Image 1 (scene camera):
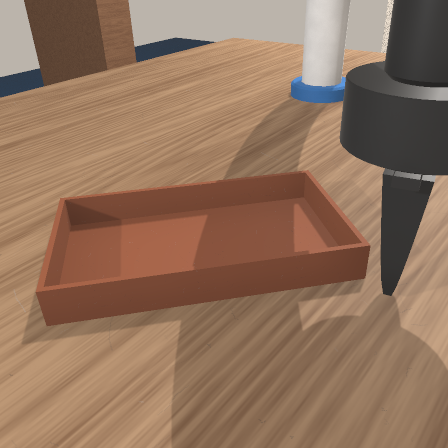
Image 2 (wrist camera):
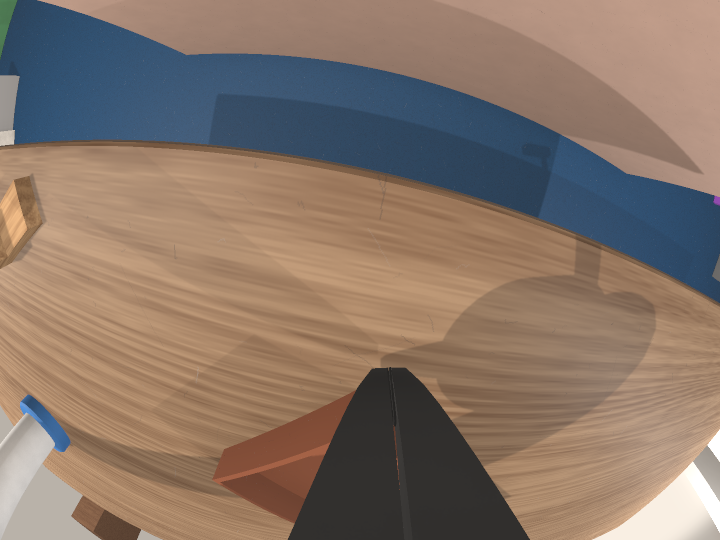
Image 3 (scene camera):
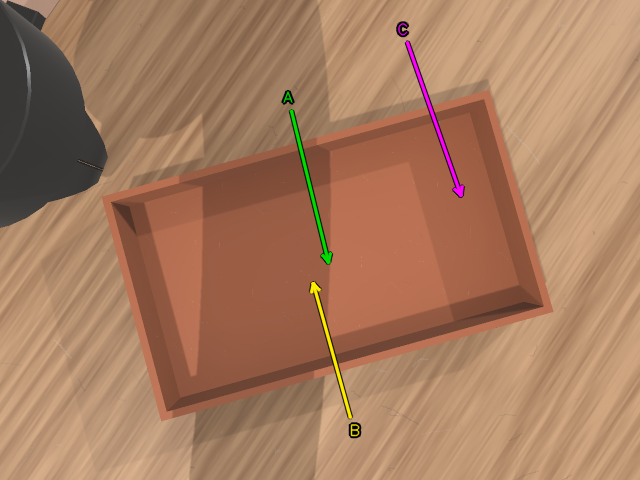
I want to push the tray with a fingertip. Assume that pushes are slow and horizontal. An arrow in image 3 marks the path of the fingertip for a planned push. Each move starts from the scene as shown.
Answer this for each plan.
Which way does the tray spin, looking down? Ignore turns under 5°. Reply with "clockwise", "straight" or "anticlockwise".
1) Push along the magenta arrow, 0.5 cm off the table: clockwise
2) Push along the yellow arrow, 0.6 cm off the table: clockwise
